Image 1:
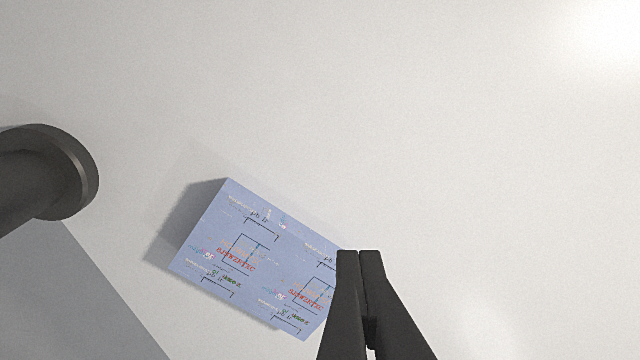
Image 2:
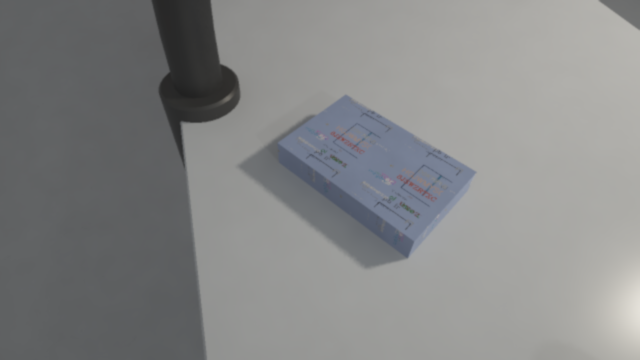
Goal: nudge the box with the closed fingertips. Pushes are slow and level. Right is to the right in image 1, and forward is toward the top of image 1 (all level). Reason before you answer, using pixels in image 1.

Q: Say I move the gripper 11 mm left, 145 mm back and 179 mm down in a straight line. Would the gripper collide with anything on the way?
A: Path of the gripper's tip: (357, 263) to (325, 275)
Height above the table: 190 mm to 11 mm
After 209 mm, a finger hits the box at (326, 270).
Answer: Yes.
